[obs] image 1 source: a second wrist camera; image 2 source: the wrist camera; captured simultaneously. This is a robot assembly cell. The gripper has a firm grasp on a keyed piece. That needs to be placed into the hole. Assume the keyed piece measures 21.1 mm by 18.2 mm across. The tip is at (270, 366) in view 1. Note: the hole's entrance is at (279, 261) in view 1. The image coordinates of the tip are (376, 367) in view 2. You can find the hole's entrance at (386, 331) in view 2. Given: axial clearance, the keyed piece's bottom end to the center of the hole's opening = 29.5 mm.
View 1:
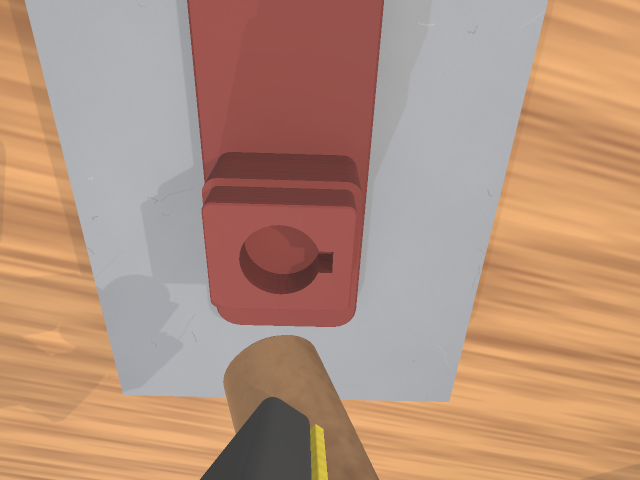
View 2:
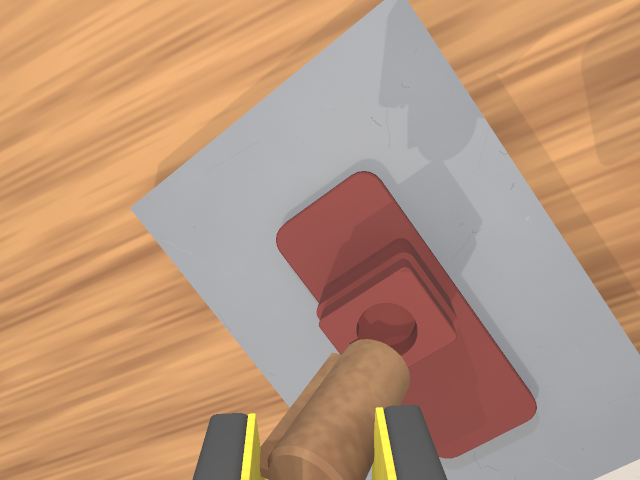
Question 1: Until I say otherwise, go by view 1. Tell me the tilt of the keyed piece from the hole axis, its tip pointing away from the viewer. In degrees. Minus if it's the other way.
-2.6

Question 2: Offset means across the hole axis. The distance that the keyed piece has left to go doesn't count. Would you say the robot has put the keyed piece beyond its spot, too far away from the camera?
Yes

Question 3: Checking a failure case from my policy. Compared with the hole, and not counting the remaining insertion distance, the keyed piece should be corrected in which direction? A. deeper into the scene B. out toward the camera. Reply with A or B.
B

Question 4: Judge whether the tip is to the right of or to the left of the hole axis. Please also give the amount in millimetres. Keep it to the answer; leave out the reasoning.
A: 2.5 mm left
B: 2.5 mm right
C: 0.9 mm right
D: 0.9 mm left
C

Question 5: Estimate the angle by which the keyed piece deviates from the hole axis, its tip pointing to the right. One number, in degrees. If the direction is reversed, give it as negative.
-21.3

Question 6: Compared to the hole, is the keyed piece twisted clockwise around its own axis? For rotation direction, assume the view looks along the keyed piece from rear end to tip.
yes

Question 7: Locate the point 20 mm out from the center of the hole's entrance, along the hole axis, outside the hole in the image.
(272, 314)

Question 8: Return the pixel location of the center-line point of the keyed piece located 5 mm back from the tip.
(278, 387)

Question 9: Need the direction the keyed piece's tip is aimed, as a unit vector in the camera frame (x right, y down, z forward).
[-0.36, -0.54, 0.76]

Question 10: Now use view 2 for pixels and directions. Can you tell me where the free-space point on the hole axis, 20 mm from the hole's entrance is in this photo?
(388, 362)

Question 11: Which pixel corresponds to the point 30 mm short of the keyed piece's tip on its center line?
(325, 454)

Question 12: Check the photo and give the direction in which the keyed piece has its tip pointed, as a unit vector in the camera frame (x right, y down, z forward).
[0.45, -0.36, 0.82]

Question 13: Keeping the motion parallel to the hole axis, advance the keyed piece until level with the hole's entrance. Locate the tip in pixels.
(377, 319)

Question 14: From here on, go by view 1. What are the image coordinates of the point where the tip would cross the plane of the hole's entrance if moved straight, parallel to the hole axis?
(281, 278)
